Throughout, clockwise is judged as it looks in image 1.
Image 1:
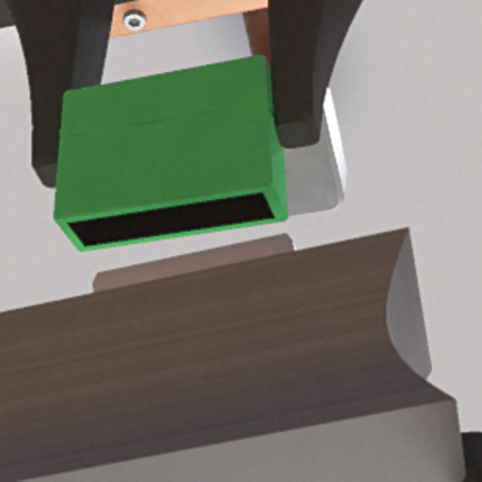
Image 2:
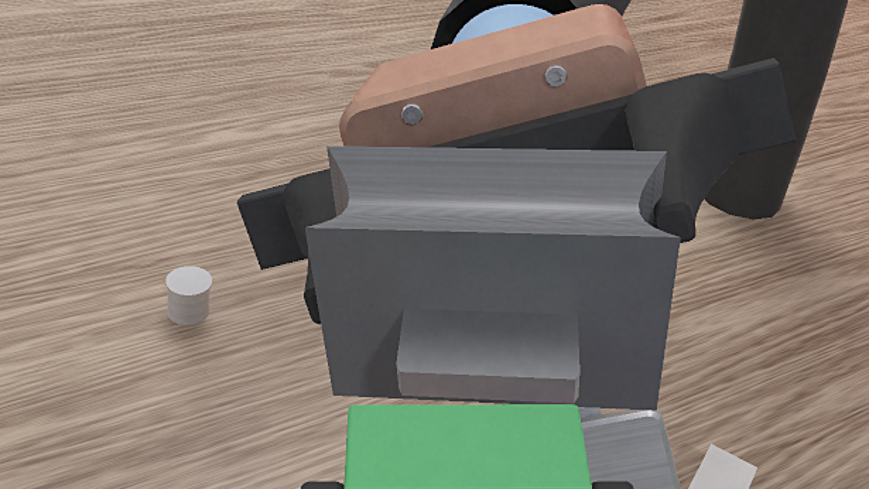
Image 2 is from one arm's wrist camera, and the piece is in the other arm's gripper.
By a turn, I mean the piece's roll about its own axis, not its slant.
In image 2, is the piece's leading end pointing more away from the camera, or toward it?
Toward
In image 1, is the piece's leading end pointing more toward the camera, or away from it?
Away
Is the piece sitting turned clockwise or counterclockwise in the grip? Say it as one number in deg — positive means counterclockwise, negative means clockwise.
15.1
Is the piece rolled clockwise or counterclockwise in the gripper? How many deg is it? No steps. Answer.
15.1° counterclockwise
